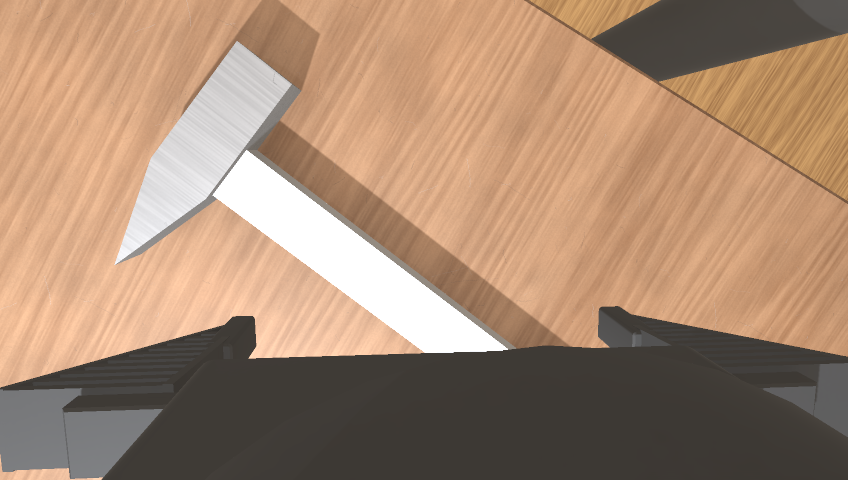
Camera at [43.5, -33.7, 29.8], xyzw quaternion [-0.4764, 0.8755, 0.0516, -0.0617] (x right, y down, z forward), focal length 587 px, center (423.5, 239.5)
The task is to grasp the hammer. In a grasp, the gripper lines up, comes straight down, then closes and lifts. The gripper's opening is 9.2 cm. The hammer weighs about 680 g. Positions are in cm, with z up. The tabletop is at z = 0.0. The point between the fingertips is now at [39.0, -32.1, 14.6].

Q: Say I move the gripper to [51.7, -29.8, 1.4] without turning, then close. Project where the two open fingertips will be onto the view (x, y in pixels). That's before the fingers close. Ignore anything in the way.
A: [114, 44] and [319, 44]

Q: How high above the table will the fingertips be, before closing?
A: 1.4 cm

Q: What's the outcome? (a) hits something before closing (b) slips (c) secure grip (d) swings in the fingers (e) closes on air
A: b

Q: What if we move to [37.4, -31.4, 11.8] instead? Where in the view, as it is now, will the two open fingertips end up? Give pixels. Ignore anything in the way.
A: [286, 356] and [573, 347]

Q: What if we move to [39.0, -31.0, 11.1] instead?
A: [251, 318] and [533, 310]

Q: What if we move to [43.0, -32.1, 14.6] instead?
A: [163, 203] and [521, 198]

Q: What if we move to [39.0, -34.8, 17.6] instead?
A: [331, 306] and [752, 295]
